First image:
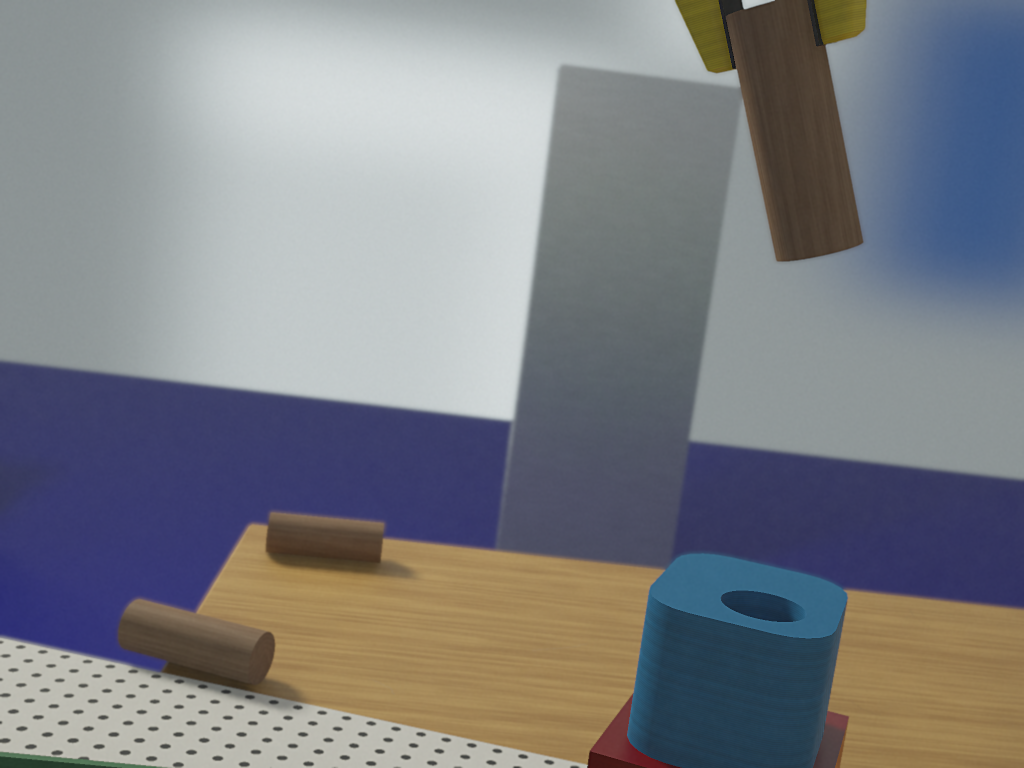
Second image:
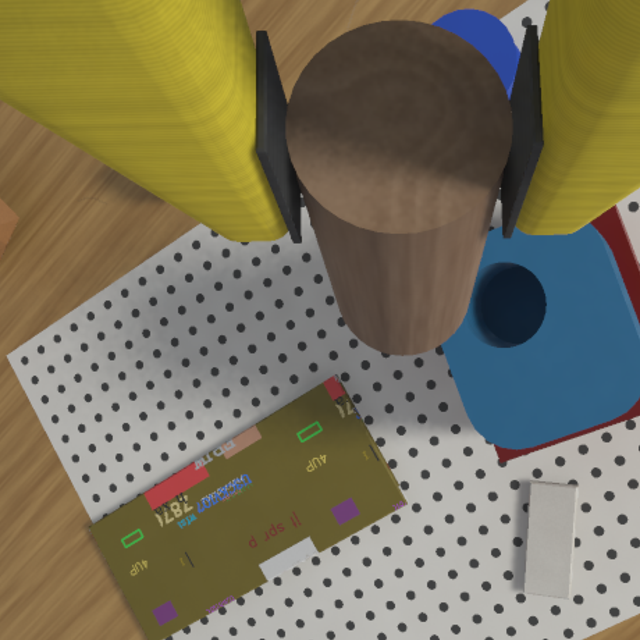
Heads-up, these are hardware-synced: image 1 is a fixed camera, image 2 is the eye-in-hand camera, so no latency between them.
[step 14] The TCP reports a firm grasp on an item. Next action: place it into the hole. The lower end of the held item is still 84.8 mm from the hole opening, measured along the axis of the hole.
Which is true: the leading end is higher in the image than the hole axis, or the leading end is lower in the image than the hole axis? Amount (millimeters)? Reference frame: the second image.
higher, 1.8 mm
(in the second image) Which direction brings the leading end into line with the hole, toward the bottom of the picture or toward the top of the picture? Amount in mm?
down, 1.8 mm
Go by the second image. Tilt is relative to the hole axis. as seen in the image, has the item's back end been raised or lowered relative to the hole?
it's been raised.
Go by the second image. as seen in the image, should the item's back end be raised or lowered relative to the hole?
it should be lowered.
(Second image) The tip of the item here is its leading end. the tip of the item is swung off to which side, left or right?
left
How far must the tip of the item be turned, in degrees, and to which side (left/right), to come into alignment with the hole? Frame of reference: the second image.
15.4 degrees, right
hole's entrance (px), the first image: [763, 605]
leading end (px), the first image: [819, 251]
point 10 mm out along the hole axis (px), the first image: [770, 565]
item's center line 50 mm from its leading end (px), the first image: [775, 28]
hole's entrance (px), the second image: [503, 305]
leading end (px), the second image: [403, 290]
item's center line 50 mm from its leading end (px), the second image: [399, 149]
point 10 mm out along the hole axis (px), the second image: [495, 304]
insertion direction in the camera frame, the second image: [0.26, -0.07, 0.96]
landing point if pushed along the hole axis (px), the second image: [503, 297]
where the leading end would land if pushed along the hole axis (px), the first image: [759, 607]
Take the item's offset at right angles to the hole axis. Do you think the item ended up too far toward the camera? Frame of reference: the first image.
Yes
